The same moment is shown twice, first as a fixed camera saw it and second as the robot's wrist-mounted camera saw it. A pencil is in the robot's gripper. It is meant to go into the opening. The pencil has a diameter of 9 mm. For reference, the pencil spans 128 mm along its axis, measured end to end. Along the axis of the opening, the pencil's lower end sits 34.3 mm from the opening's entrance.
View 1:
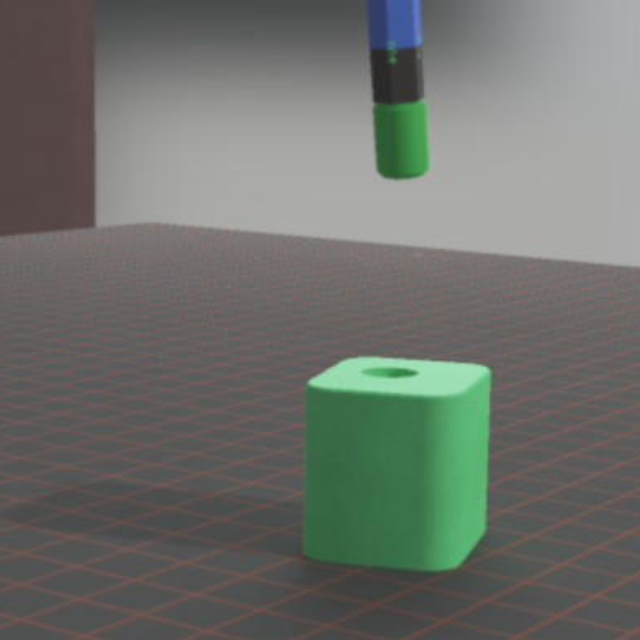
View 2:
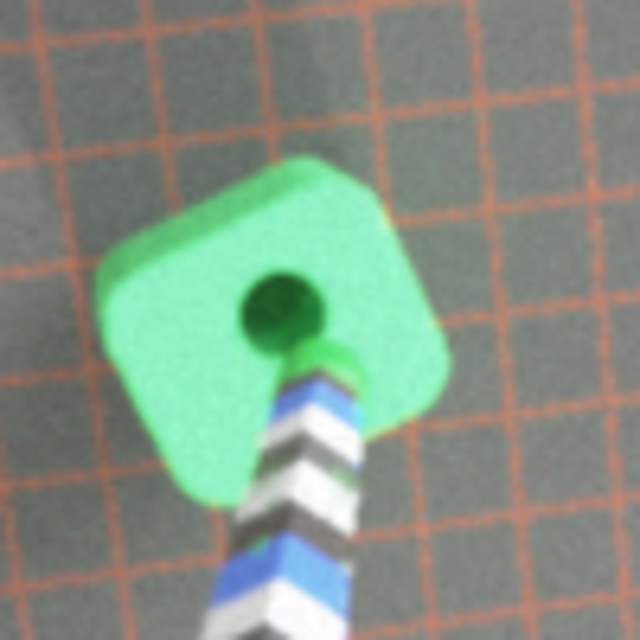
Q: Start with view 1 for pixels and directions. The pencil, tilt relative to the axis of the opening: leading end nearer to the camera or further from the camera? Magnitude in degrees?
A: further, 8°

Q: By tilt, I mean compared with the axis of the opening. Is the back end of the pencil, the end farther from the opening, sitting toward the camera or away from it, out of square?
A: Toward the camera

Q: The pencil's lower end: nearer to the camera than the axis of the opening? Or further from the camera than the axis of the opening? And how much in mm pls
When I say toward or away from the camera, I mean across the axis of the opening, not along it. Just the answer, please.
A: nearer, 1 mm

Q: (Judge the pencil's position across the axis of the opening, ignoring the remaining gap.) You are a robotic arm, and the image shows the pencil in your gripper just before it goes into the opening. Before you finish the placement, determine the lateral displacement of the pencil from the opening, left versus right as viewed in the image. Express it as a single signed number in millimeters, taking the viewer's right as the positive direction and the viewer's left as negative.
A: +1 mm
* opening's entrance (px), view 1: (389, 372)
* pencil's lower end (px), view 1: (403, 175)
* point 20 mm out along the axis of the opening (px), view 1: (392, 257)
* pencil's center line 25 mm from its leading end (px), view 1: (394, 25)
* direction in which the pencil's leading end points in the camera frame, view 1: [0.06, 0.94, 0.32]
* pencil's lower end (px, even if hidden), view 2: (322, 385)
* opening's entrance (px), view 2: (283, 315)
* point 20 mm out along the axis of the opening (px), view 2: (305, 342)
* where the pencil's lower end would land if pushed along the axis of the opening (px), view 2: (282, 334)
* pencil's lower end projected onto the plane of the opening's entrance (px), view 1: (398, 374)

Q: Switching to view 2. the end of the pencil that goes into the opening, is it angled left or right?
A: right

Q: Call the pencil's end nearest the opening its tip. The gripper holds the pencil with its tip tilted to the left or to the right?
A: The tip is tilted to the right.

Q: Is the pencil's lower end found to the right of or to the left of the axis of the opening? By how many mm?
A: 0 mm
